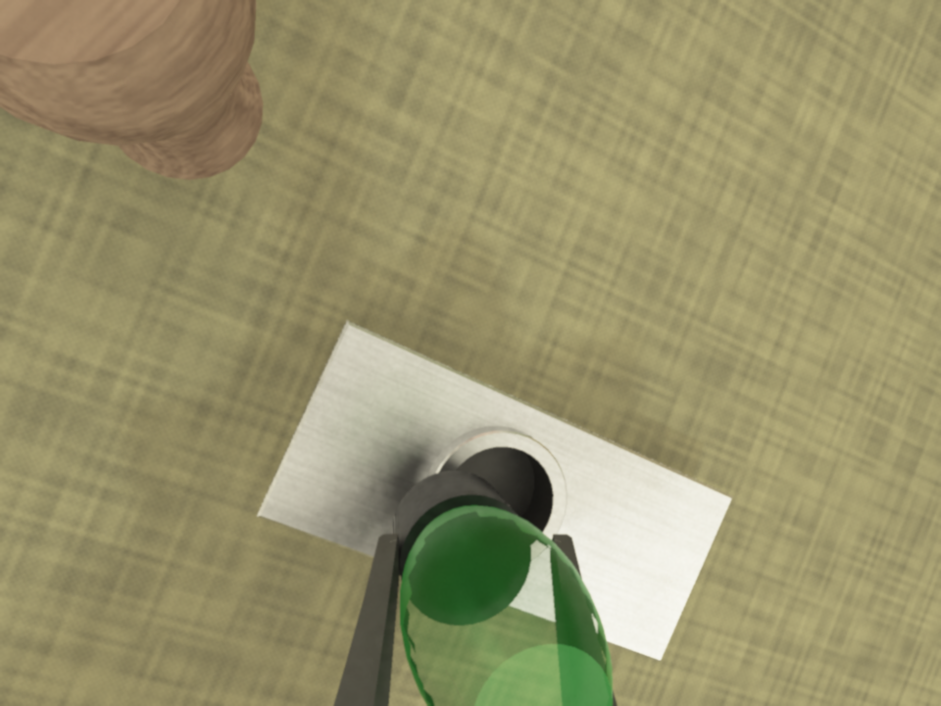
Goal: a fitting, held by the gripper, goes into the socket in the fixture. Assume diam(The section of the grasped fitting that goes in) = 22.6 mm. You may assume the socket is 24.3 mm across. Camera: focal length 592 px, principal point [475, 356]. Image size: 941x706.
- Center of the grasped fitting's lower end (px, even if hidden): [450, 526]
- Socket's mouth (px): [499, 502]
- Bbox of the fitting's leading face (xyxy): [394, 471, 503, 579]
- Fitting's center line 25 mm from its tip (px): [479, 584]
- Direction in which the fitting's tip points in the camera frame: [-0.22, -0.08, 0.97]
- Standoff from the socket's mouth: 8 mm
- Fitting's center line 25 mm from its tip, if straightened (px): [479, 583]
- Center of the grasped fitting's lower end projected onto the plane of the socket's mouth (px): [443, 512]
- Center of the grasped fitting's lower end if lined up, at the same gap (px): [510, 515]
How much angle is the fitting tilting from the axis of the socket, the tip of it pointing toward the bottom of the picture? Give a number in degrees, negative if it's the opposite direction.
0
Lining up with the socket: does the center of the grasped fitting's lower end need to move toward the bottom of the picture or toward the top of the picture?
Up
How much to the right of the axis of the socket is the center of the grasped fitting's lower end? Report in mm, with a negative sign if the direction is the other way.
-12
